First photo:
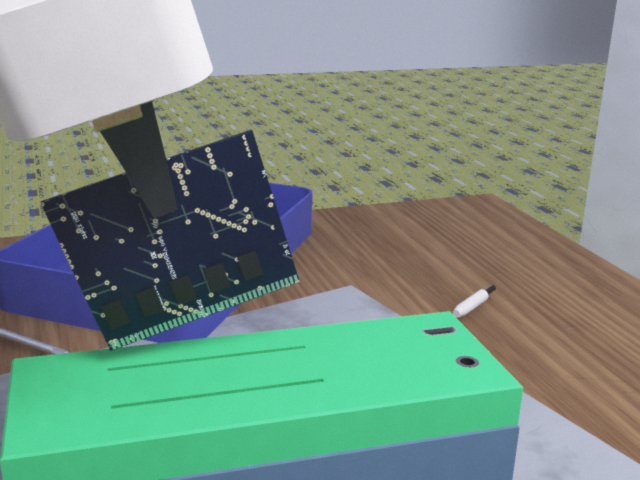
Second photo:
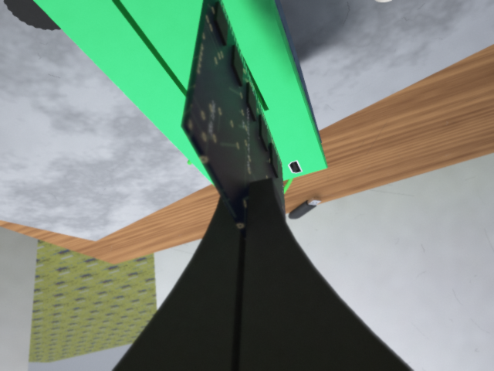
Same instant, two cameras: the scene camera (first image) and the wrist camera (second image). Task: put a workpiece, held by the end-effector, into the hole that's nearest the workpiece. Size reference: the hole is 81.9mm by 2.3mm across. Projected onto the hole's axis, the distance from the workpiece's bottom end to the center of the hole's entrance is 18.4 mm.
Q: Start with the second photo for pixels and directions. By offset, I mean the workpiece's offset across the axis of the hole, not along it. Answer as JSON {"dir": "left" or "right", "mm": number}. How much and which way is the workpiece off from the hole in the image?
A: {"dir": "right", "mm": 2.5}
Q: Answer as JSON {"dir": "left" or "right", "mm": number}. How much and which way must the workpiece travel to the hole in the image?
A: {"dir": "left", "mm": 2.5}
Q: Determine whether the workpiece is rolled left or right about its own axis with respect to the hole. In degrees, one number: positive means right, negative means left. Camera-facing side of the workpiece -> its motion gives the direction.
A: 1
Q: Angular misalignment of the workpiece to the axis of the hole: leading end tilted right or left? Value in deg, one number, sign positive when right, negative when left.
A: 7
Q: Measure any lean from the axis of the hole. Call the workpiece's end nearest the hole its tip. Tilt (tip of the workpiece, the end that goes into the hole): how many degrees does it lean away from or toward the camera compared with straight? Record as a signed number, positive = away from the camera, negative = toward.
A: 16°
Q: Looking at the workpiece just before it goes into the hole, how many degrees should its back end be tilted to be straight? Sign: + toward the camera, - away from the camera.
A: -16°
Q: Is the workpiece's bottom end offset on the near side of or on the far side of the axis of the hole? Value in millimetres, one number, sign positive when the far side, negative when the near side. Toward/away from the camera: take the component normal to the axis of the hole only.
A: -1.0
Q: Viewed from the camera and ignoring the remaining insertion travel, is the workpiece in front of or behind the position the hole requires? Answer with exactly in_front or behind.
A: in_front
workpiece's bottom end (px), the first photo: (206, 315)
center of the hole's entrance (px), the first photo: (209, 357)
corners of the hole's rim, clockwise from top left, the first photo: (110, 367), (301, 345), (303, 348), (110, 370)
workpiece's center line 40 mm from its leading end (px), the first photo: (174, 232)
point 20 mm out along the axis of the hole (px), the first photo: (208, 314)
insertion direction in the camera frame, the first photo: [-0.03, 0.93, 0.36]
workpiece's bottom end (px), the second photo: (251, 86)
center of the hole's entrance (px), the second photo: (237, 52)
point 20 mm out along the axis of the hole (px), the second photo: (245, 92)
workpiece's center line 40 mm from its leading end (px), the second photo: (251, 164)
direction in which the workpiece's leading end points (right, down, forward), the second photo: [0.01, -0.74, 0.67]
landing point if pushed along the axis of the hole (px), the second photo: (244, 48)
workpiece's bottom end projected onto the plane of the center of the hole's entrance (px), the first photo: (207, 354)
